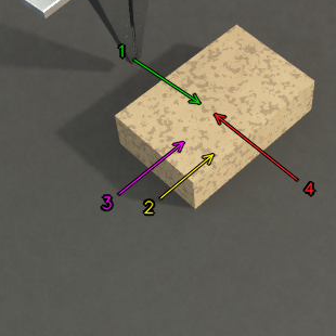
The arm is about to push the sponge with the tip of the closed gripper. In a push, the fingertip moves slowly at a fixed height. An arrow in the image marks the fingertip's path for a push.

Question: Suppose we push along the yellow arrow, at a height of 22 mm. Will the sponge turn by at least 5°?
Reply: Yes
